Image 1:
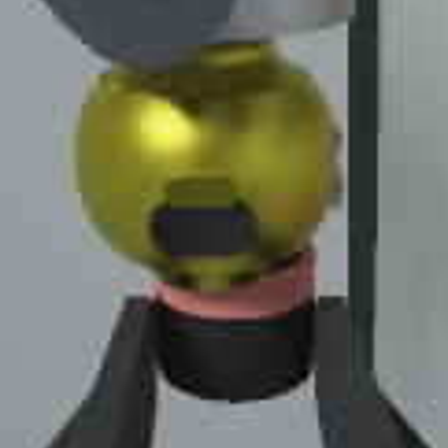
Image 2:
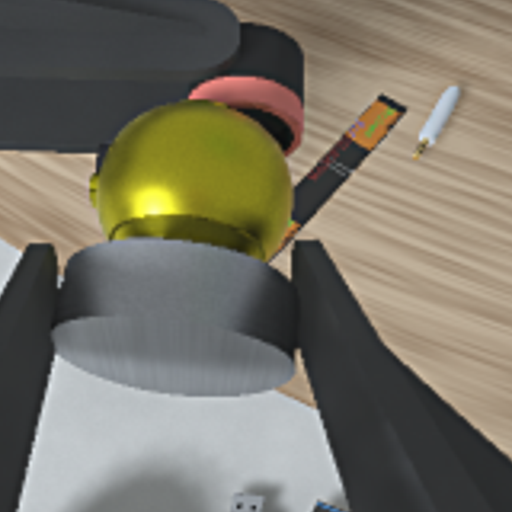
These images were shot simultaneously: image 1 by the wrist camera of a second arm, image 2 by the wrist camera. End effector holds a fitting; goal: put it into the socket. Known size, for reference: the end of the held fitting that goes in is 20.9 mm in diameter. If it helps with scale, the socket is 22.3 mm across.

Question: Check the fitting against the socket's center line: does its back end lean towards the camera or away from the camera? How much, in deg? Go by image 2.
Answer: 1° towards
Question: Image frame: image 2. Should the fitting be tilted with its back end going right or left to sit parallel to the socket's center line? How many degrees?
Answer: 1° right
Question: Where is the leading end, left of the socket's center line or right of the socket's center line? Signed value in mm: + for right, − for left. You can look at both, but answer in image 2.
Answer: -9.3
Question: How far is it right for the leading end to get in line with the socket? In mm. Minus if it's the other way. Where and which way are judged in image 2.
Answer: 9.3
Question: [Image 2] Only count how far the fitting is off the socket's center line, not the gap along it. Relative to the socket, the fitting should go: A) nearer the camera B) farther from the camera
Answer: B
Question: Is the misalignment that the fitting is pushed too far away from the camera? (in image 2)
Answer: No
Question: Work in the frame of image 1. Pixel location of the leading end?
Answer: [210, 266]
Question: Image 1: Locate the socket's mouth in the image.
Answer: [234, 248]
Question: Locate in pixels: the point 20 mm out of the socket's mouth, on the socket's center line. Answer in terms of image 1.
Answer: [234, 141]
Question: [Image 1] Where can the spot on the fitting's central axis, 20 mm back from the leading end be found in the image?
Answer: [206, 155]
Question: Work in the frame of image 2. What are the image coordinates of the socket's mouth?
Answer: [242, 135]
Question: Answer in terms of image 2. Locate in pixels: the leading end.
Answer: [204, 124]
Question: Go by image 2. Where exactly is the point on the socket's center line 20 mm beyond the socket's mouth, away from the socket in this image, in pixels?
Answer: [237, 208]
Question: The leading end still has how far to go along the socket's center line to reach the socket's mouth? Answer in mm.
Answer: 0.4 mm
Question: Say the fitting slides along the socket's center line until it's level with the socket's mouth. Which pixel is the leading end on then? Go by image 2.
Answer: [204, 122]
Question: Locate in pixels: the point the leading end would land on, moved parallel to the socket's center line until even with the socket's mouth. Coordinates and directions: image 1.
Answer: [210, 268]
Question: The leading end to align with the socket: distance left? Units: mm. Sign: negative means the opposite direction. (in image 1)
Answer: -4.3
